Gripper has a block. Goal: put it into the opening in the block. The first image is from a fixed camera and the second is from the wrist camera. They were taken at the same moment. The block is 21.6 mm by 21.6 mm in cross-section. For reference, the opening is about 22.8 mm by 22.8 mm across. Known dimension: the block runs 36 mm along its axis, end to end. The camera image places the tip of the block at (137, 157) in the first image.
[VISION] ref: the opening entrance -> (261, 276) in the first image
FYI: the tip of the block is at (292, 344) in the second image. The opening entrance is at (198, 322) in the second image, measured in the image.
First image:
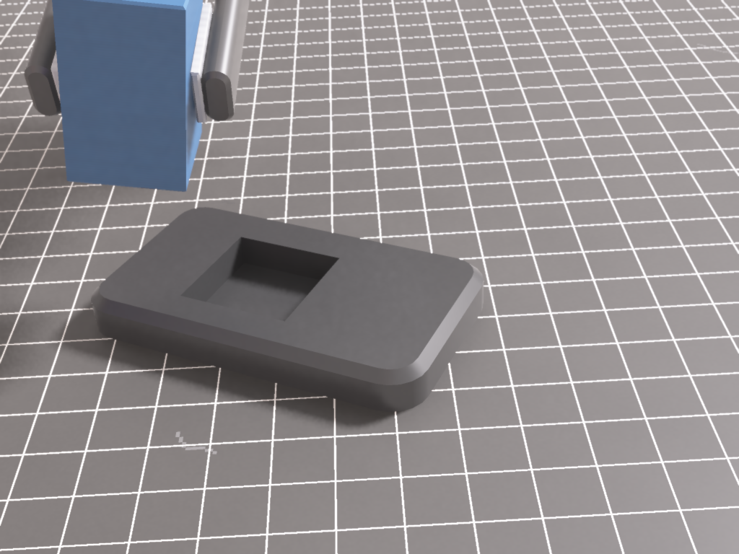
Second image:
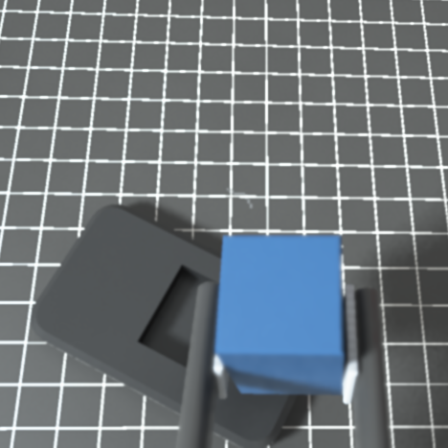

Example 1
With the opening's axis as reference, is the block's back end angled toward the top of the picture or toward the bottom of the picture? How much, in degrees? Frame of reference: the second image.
4 degrees up
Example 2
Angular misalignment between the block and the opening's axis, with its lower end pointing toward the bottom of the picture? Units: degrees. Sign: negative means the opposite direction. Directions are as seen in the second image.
4
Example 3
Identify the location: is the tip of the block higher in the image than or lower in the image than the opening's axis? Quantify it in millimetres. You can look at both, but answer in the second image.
10 mm lower
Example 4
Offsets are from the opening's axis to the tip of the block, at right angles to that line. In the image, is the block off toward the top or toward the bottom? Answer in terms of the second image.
Bottom
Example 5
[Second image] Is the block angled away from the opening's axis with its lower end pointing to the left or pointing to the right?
right
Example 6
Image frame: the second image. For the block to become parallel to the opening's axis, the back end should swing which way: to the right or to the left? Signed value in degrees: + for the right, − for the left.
8
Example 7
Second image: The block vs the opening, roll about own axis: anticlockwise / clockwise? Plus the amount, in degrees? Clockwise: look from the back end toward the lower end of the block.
25 degrees anticlockwise
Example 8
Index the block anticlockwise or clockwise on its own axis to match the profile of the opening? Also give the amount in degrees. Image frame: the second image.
25 degrees clockwise
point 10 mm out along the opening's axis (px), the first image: (256, 232)
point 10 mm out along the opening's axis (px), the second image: (197, 313)
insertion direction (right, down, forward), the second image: [-0.06, 0.40, 0.92]
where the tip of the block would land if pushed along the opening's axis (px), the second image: (284, 361)
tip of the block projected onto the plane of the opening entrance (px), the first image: (155, 256)
